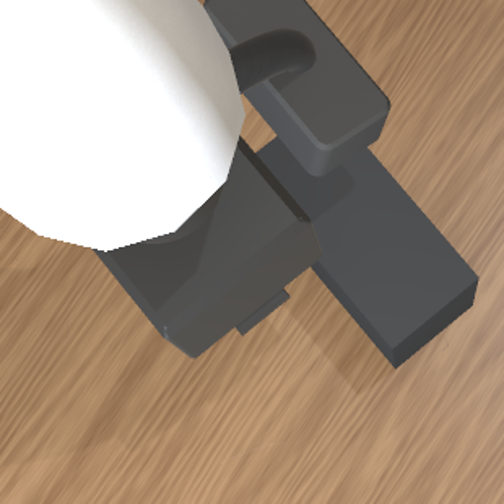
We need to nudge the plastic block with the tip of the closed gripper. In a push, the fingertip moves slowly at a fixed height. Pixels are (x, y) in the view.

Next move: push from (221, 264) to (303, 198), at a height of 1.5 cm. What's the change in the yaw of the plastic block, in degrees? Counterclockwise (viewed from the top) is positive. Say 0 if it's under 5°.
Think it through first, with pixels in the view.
In the view, it goes mostly right.
The center of mass is at (361, 239). Projected to the push's height, it's at (363, 247).
The push's line passes above the center of mass.
Pushing right, above the center of mass, turns it clockwise.
Answer: -25
